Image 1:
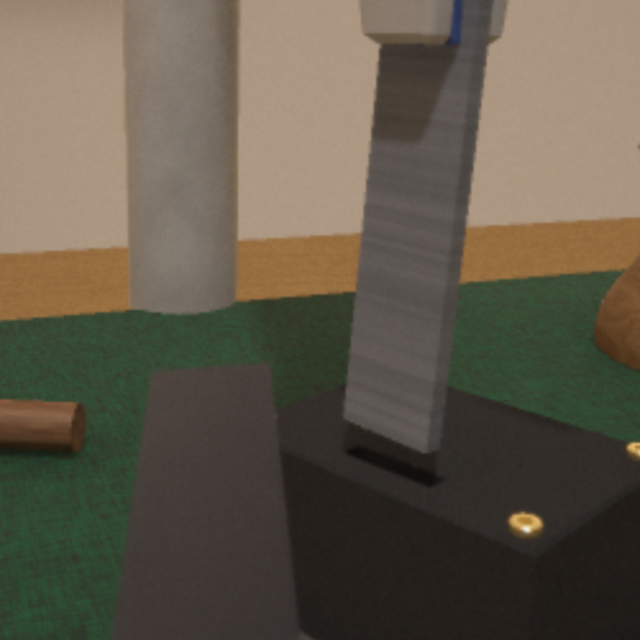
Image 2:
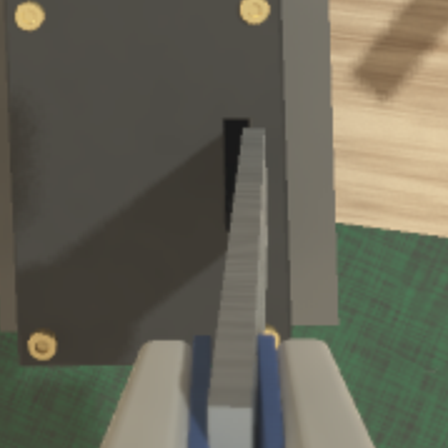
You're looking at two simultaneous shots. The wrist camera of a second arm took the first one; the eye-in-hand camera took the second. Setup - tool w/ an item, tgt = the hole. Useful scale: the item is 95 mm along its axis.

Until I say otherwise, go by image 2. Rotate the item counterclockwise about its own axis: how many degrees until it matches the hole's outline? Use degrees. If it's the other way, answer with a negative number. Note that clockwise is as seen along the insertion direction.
1
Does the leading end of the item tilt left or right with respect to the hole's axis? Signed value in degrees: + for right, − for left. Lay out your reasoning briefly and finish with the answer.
Leading end at (255,182)
50 mm back along its center line: (246,302)
If it were straight, that would be at (267,316)
The difference has a component of 19.6 px left
At about 7.16 px/mm, that's 19.6 / 7.16 = 2.7 mm
Its tail end leans asin(2.7 / 50) = 3° that way, so its leading end points right
=> 3
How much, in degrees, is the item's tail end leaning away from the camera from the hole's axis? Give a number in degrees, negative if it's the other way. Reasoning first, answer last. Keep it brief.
Leading end at (255,182)
50 mm back along its center line: (246,302)
If it were straight, that would be at (267,316)
The difference has a component of 14.5 px toward the camera
At about 7.03 px/mm, that's 14.5 / 7.03 = 2.1 mm
Its tail end leans asin(2.1 / 50) = 2° that way, so its leading end points away from the camera
=> -2
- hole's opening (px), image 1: (393,464)
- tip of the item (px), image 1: (389,433)
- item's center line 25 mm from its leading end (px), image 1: (403,310)
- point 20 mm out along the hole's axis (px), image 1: (397,369)
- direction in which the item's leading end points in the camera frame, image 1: [-0.09, 0.97, 0.21]
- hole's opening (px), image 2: (238,174)
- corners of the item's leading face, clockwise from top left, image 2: (243,126), (265,126), (267,237), (245,237)
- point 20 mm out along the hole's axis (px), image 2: (240,215)
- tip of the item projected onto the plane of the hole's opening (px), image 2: (254,167)
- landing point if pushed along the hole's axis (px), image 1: (388,471)
